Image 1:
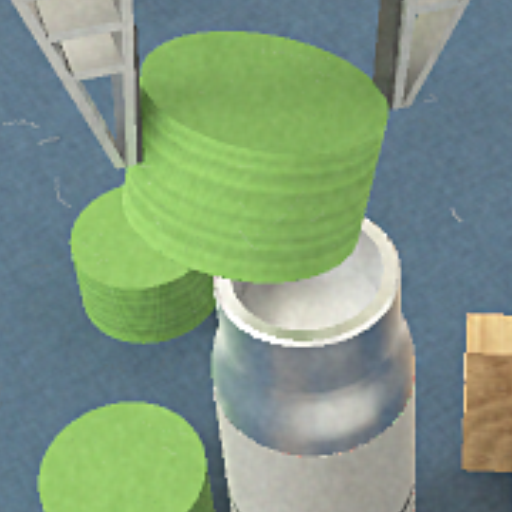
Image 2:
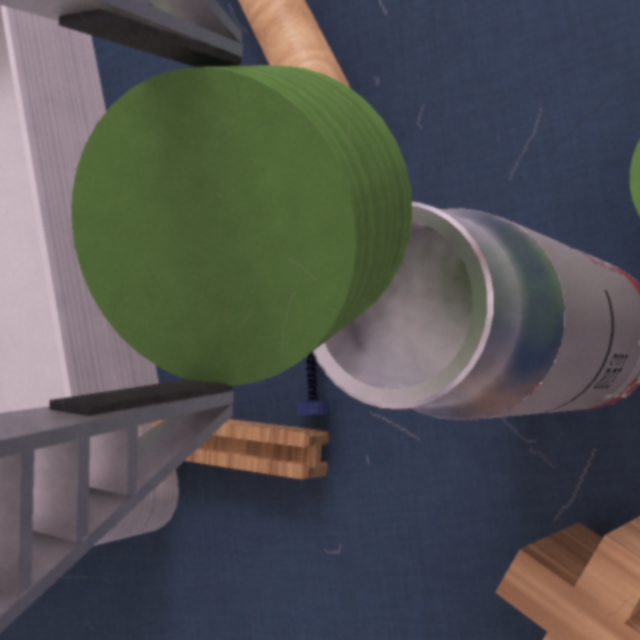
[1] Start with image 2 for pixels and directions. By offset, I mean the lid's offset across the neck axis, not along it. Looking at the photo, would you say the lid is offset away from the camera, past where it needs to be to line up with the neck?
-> Yes
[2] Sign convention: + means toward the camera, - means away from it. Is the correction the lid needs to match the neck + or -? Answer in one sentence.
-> The correction is +.
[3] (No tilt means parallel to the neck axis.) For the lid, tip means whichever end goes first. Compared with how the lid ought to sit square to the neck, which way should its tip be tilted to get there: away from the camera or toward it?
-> Toward it
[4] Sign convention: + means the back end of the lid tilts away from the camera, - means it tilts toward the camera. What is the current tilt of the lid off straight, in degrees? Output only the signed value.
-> -12
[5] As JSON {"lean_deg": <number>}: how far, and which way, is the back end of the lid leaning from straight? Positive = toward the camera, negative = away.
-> {"lean_deg": 12}
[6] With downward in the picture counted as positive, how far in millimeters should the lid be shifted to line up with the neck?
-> +11 mm
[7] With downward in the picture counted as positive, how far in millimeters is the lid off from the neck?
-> -11 mm
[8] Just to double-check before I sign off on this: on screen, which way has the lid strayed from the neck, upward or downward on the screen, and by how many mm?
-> Upward, 11 mm
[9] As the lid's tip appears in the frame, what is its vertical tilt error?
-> Tip tilted up
